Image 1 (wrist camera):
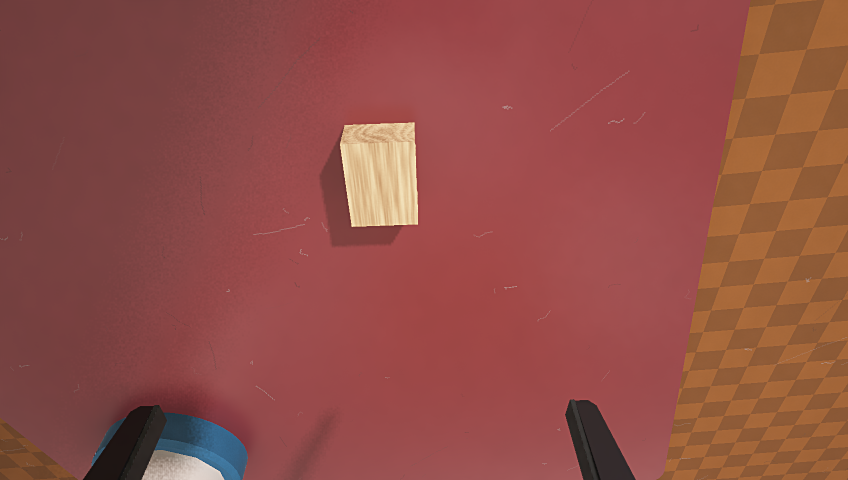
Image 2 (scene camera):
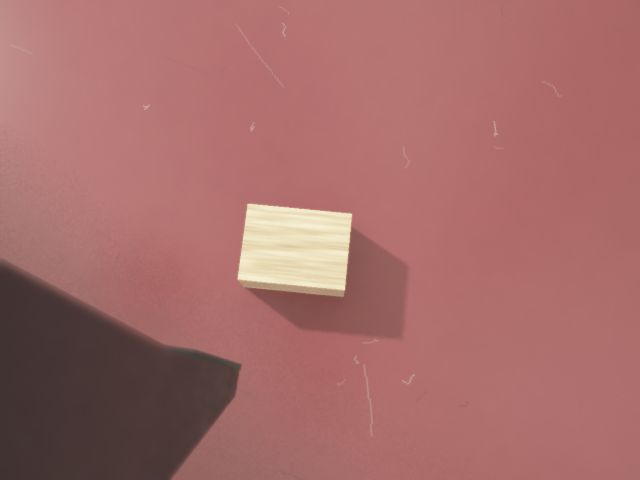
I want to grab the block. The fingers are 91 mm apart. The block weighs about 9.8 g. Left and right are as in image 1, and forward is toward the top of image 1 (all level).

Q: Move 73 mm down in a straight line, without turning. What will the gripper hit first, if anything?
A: Nothing
